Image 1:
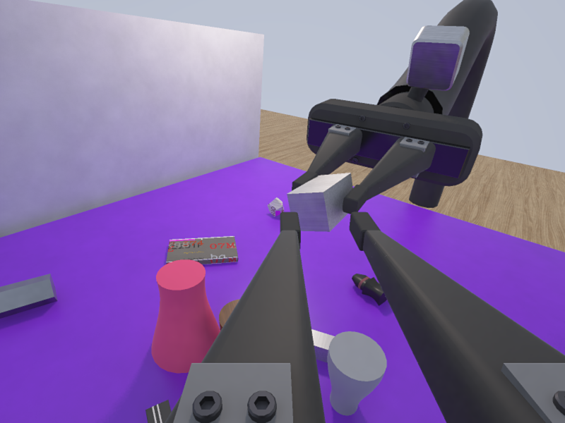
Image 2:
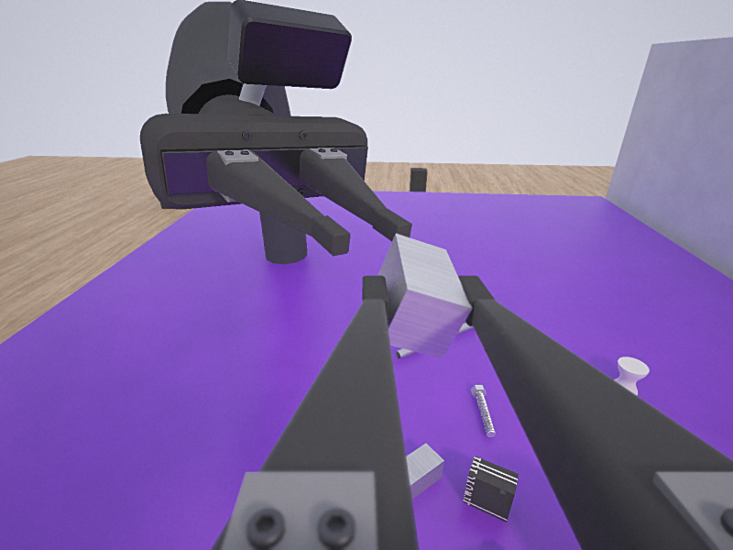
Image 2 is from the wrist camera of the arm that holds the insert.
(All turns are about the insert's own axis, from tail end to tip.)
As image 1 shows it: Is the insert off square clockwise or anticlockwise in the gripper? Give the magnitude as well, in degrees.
19° anticlockwise

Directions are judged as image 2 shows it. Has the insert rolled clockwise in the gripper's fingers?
yes

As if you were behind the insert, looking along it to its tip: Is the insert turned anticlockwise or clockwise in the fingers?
clockwise

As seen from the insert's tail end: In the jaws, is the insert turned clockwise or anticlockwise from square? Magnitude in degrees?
19° clockwise
